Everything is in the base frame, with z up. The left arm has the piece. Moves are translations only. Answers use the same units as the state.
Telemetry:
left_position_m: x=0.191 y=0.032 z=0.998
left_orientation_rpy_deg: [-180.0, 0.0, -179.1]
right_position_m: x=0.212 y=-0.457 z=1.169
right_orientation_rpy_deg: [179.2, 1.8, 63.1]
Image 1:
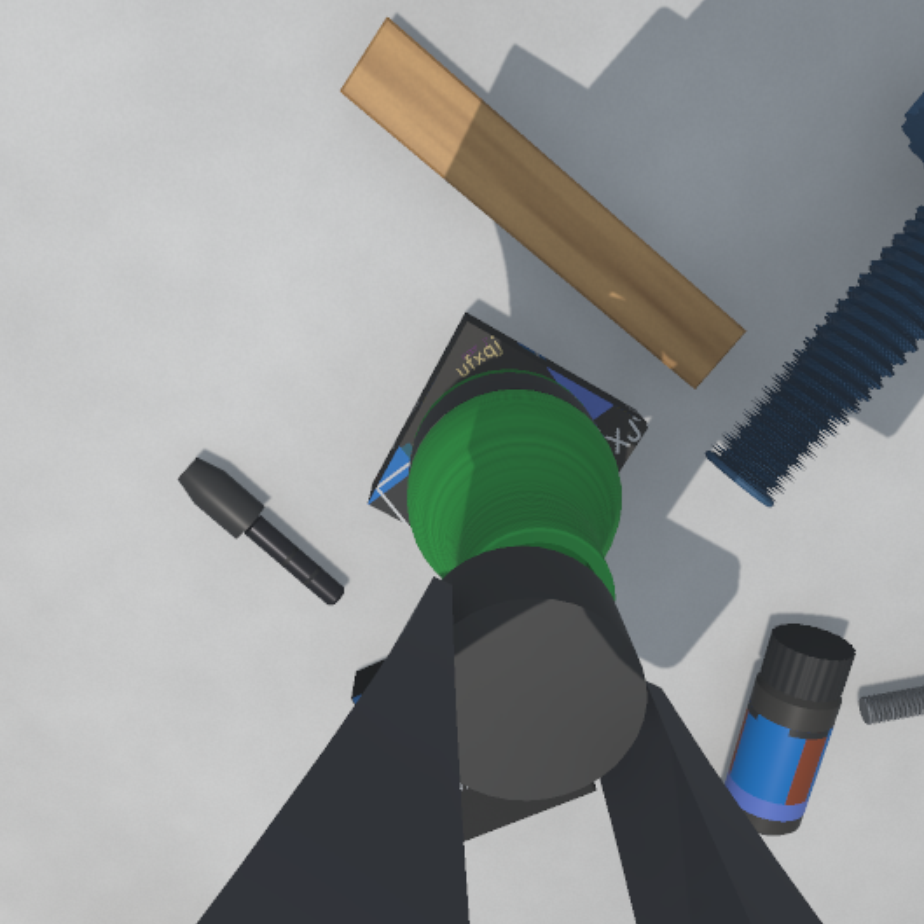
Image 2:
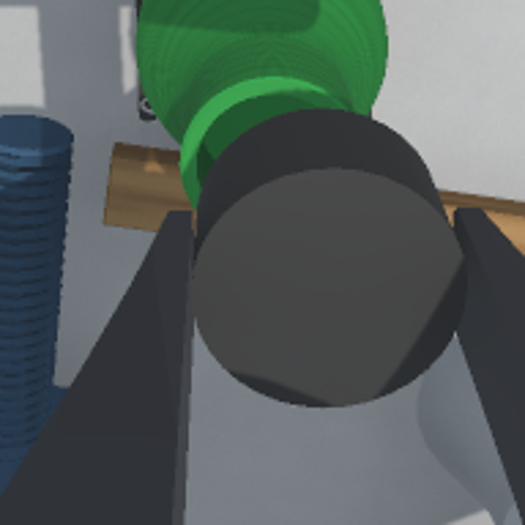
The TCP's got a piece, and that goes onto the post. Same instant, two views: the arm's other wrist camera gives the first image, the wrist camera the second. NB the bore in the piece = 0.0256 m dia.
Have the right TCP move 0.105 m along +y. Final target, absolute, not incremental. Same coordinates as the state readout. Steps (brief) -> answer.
Now at x=0.212 y=-0.457 z=1.169
Move by x=0.000 y=0.105 z=0.000
x: 0.212 + 0.000 = 0.212
y: -0.457 + 0.105 = -0.352
z: 1.169 + 0.000 = 1.169
So: x=0.212 y=-0.352 z=1.169

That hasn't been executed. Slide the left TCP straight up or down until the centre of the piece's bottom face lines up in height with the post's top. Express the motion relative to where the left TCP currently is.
x=0.000 y=0.000 z=-0.017

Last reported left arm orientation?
[-180.0, 0.0, -179.1]
